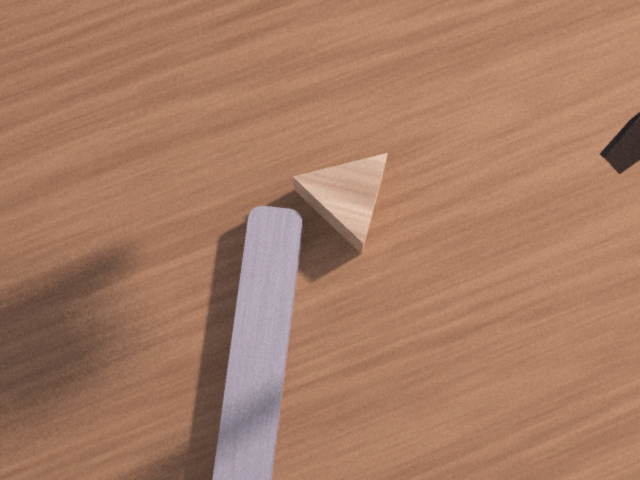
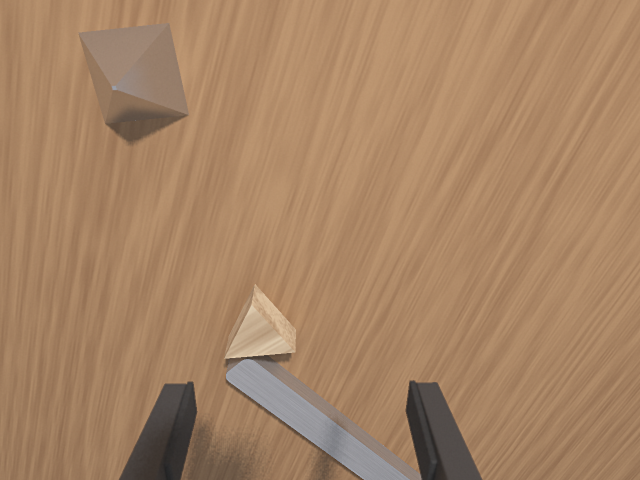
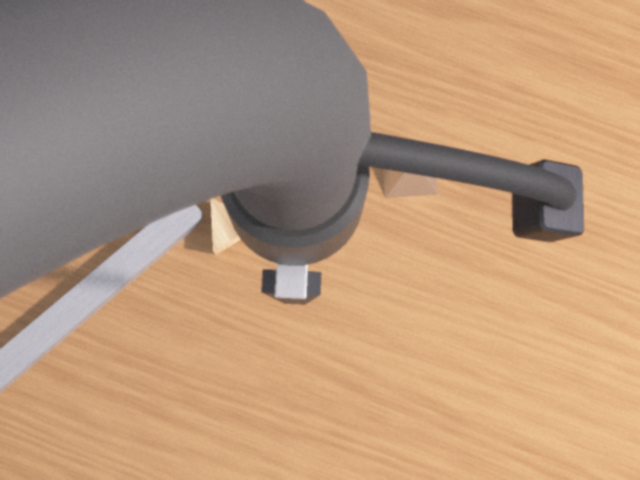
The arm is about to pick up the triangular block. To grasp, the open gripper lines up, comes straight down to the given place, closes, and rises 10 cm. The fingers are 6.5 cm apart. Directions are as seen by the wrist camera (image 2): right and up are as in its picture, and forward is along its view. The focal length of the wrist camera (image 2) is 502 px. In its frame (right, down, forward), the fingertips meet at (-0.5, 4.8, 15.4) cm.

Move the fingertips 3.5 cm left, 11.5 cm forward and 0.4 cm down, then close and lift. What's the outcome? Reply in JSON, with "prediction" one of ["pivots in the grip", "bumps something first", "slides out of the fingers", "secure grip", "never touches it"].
{"prediction": "secure grip"}

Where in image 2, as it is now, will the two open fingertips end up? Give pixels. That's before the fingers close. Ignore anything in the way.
(182, 336) and (304, 336)

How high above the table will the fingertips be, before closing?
1.0 cm

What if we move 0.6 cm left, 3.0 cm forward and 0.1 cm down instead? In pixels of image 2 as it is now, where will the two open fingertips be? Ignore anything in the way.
(199, 373) and (376, 372)

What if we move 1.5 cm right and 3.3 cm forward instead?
(257, 368) and (431, 367)
